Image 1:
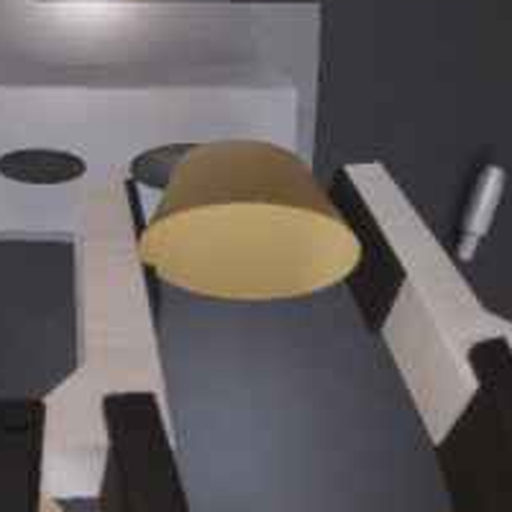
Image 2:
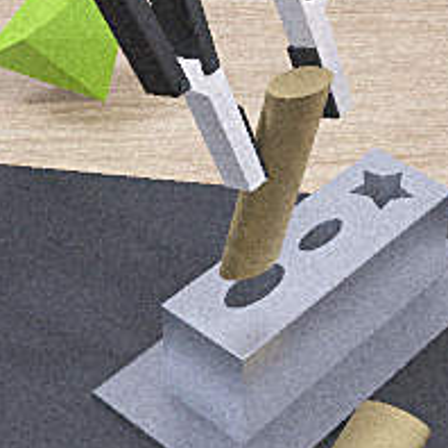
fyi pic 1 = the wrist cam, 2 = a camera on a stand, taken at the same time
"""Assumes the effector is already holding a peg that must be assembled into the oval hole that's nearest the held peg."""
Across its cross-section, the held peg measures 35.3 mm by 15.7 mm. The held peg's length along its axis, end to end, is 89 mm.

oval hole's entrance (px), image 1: (186, 168)
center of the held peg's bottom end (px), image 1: (240, 167)
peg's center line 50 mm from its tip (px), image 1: (244, 203)
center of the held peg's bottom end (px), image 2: (249, 262)
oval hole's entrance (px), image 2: (254, 285)
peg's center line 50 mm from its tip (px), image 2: (277, 165)
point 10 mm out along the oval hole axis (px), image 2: (255, 269)
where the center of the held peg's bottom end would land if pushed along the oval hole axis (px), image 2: (249, 307)
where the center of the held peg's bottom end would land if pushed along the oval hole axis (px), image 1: (223, 145)

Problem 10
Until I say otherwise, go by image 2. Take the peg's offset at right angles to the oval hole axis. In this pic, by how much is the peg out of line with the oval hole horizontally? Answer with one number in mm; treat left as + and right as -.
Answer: +2.3 mm

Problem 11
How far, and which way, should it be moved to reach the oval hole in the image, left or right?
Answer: 2.3 mm right

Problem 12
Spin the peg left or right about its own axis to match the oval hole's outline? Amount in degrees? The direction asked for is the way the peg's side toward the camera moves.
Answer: 0°

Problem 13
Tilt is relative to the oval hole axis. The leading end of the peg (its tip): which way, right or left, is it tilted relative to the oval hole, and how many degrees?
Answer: Left, 12°

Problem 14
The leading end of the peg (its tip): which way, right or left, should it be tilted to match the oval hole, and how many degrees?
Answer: Right, 12°

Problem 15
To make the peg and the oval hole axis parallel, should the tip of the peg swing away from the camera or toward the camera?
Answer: away

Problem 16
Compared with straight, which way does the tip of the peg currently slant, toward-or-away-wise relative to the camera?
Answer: Toward the camera

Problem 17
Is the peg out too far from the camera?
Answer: No

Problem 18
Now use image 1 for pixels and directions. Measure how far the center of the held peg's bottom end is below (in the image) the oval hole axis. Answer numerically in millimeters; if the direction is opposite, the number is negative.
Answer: -7.2

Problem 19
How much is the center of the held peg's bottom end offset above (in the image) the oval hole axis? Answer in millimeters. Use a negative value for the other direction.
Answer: 7.2
